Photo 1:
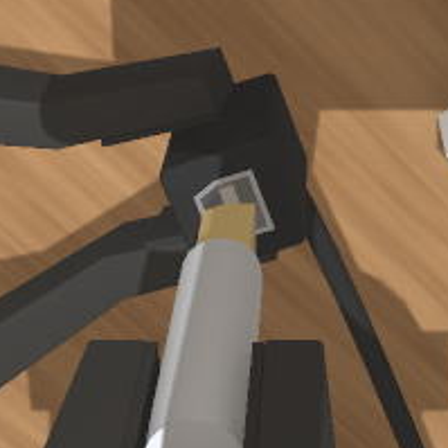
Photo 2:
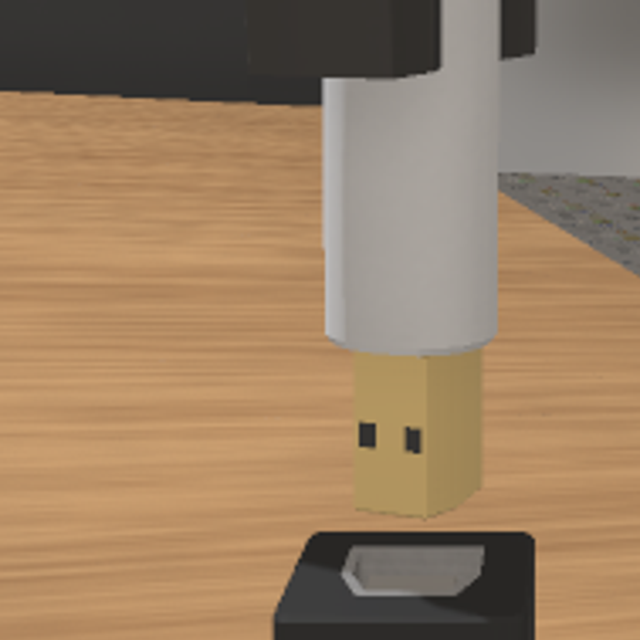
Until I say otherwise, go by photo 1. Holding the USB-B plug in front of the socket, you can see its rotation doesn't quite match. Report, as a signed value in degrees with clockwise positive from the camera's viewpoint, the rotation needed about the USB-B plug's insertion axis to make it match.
-19 degrees
